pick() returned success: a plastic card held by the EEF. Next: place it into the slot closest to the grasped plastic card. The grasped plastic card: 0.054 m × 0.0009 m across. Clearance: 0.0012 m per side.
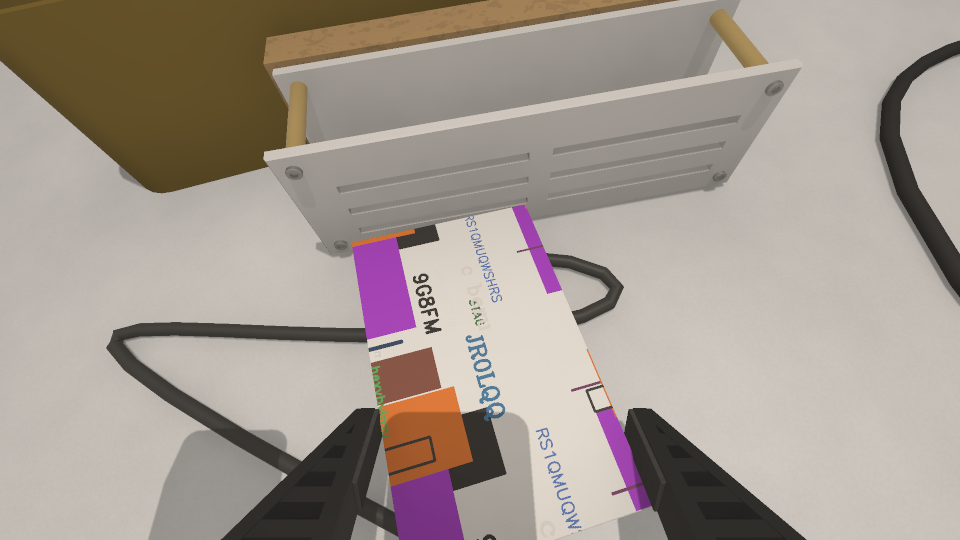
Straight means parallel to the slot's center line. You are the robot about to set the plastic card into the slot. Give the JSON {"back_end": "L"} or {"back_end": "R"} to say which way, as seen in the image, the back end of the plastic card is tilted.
{"back_end": "R"}

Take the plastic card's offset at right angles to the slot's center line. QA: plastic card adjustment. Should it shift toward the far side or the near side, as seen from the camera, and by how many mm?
Near side, 2.1 mm

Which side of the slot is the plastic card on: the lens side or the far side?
the far side

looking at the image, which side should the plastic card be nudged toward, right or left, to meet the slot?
right

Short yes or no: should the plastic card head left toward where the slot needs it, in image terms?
No

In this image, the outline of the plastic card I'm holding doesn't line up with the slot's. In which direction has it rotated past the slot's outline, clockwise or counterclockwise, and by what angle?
Clockwise, 5°.

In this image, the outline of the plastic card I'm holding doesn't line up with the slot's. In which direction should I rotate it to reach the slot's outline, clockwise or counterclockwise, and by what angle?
Counterclockwise, 5°.

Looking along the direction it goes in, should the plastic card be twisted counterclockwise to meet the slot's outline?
Yes.
